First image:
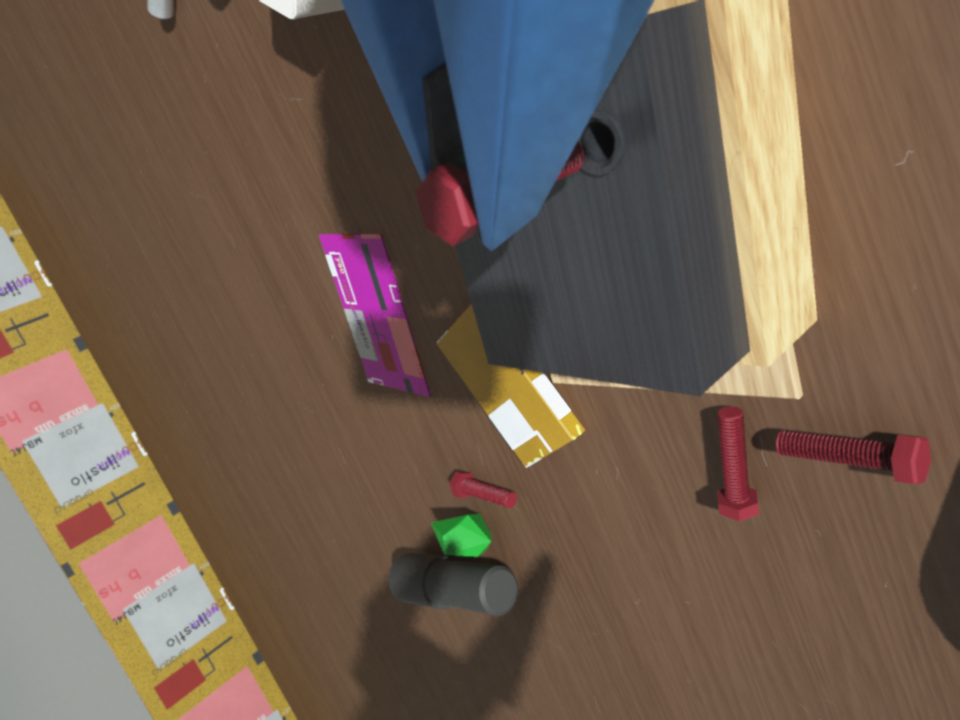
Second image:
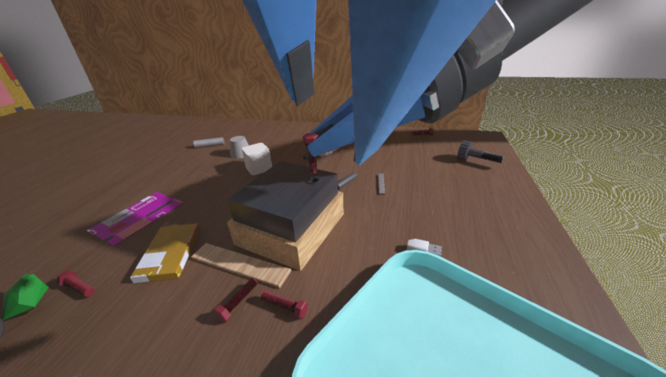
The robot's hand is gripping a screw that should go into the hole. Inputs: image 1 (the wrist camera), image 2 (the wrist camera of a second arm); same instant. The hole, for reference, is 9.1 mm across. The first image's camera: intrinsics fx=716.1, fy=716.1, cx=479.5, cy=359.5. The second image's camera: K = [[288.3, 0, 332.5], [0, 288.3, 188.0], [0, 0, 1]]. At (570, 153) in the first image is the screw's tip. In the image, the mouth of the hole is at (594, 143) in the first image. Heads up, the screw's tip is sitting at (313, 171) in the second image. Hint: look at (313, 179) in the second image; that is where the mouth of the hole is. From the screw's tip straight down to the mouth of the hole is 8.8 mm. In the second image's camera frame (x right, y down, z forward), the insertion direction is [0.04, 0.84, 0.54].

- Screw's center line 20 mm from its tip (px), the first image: (507, 180)
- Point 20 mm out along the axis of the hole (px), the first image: (536, 168)
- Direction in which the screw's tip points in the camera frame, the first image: [0.69, -0.43, 0.58]
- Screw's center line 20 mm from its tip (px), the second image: (311, 153)
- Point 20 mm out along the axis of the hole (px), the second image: (312, 161)
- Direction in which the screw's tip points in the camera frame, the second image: [0.04, 0.84, 0.54]
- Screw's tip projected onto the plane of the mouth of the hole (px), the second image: (313, 179)
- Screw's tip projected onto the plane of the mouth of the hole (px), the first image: (594, 143)
